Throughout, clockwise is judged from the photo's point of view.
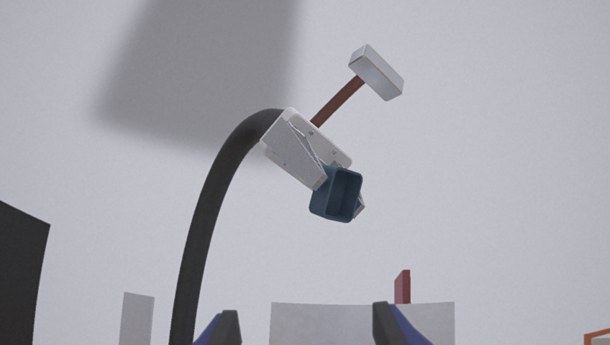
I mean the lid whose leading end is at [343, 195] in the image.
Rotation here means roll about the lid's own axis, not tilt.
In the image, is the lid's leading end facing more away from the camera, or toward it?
Toward
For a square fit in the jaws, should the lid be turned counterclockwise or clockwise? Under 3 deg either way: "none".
Clockwise
